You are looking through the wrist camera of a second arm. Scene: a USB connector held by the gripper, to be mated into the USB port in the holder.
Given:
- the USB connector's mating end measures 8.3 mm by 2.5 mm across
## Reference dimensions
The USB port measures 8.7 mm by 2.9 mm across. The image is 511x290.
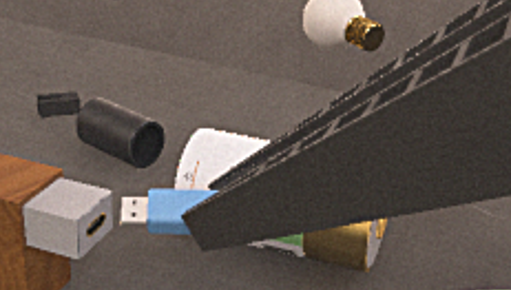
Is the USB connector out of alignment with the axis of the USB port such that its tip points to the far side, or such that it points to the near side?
Near side
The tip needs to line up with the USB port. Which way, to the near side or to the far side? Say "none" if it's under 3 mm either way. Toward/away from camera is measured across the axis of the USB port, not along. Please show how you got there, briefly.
Tip at (121, 210), USB port at (96, 224)
Gap along the axis ≈ 7.1 mm
Pushed straight in, it lands at (97, 204)
Its miss has a component of 3.7 px to the near side
Scale that way ≈ 1.76 px/mm
Offset = 3.7 / 1.76 = 2.1 mm
Answer: none
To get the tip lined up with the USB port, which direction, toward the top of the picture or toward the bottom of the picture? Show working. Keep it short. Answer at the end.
Tip at (121, 210), USB port at (96, 224)
Gap along the axis ≈ 7.1 mm
Pushed straight in, it lands at (97, 204)
Its miss has a component of 19.9 px toward the top of the picture
Scale that way ≈ 3.81 px/mm
Offset = 19.9 / 3.81 = 5.2 mm
Answer: Down
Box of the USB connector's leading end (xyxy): [120, 196, 122, 225]
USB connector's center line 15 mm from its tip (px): (179, 211)
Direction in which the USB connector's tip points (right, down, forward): [-1.00, -0.02, 0.02]
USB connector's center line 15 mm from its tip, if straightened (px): (173, 224)
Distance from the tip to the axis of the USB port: 5.6 mm
